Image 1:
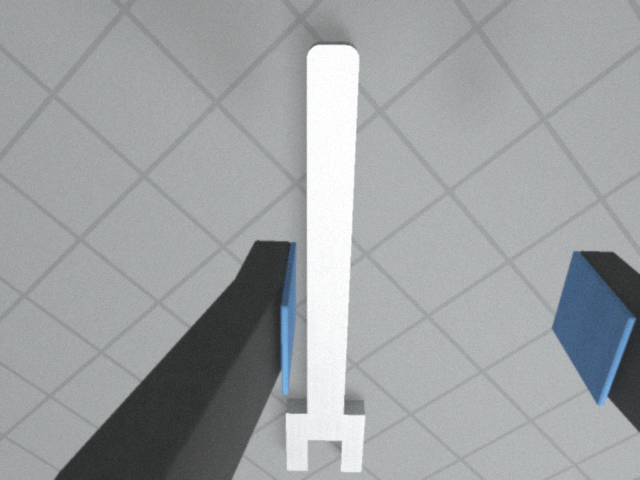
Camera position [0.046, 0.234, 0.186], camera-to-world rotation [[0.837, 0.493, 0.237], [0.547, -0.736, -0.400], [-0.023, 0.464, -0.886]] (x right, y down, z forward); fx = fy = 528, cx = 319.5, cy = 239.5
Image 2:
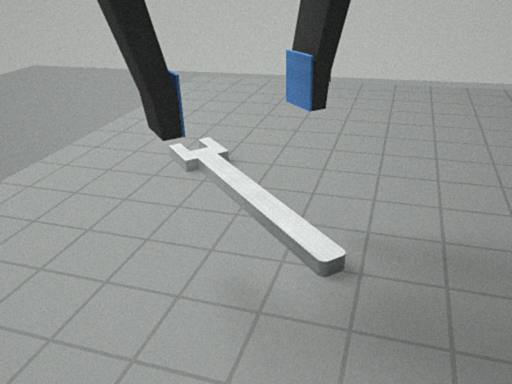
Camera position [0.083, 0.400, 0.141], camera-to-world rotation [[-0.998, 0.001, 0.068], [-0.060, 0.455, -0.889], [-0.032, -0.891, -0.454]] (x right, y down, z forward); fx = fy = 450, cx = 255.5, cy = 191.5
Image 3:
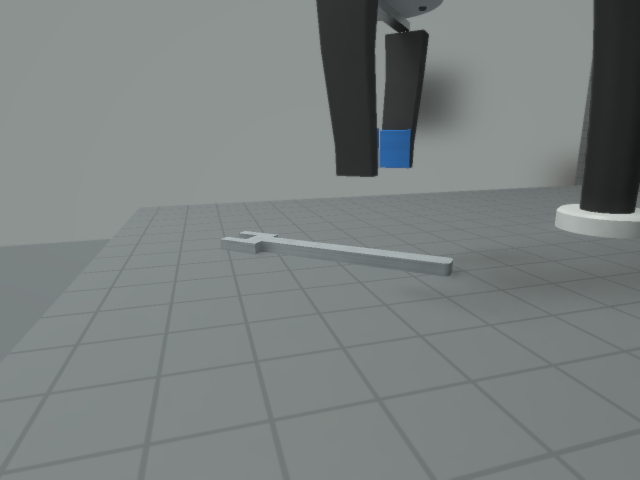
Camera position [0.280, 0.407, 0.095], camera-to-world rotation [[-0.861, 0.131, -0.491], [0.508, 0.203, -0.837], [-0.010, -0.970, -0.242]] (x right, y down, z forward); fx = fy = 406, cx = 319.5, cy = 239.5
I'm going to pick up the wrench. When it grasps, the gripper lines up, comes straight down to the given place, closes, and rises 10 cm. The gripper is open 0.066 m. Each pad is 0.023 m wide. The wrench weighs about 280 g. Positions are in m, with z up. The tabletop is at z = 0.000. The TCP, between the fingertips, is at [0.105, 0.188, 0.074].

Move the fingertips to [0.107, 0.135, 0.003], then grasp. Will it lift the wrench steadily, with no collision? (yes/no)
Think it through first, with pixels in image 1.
Open fingertips: [242, 281] and [403, 287]
Their height above the table: 0.003 m
Way in: clear.
The fingers overlap it by 0.007 m from their tips.
Width at the pads: 0.016 m
Once gripped, the pads press on it head-on.
Weight: about 280 g
Center of mass: [327, 315], 0.014 m horizontally from the middle of where it's gripped
The pads can hold that.
Answer: yes
